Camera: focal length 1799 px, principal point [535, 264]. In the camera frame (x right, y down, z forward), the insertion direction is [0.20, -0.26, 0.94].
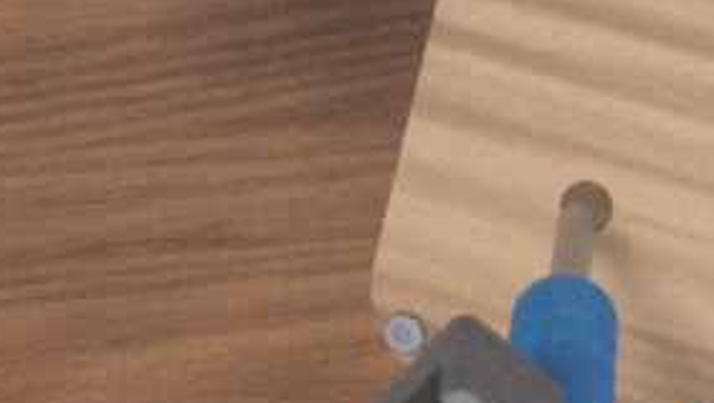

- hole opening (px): [586, 206]
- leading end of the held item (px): [577, 203]
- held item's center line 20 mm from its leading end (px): [570, 275]
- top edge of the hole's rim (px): [586, 180]
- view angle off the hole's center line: 17°
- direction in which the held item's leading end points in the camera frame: [0.06, -0.38, 0.92]
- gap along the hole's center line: 2.8 mm
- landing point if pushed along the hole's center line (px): [582, 197]
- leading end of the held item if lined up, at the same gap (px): [582, 212]
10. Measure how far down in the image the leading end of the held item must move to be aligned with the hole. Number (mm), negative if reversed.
1.0
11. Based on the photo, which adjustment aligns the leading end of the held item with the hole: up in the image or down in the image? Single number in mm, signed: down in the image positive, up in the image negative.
1.0
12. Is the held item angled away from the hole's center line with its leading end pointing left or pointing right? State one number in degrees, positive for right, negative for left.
-8
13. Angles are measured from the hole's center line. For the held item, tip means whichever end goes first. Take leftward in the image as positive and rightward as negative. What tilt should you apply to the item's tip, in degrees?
-8°
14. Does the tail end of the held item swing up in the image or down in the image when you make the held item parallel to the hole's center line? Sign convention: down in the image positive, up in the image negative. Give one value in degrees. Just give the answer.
-7
